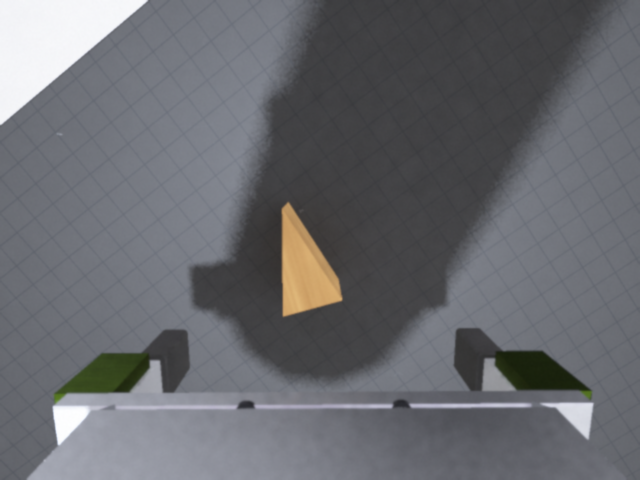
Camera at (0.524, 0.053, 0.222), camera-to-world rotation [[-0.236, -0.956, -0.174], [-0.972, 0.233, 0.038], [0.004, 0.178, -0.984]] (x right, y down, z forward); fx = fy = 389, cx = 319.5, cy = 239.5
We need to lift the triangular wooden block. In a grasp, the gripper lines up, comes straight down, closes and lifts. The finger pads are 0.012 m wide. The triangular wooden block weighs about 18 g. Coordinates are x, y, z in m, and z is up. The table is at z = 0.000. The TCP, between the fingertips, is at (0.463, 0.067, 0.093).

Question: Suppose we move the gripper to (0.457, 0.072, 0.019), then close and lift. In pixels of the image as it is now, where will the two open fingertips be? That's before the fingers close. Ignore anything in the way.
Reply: (228, 299) and (400, 298)

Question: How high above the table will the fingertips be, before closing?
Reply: 0.019 m

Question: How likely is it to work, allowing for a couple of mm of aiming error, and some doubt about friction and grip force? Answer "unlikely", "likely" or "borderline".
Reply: borderline
